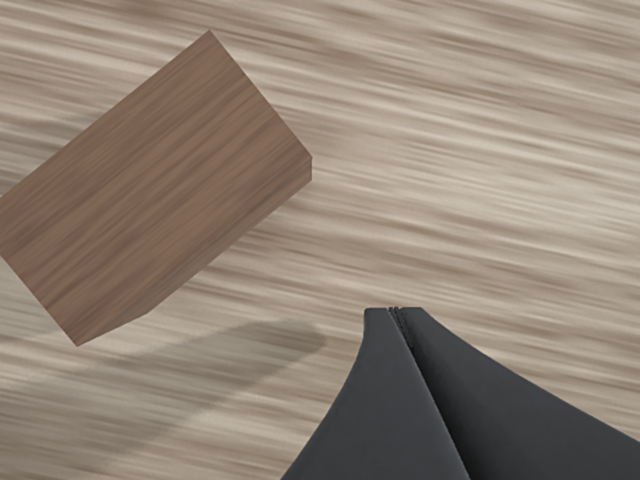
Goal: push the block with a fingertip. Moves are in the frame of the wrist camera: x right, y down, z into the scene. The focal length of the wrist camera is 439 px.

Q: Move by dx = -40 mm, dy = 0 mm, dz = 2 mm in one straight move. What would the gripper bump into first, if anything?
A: Nothing
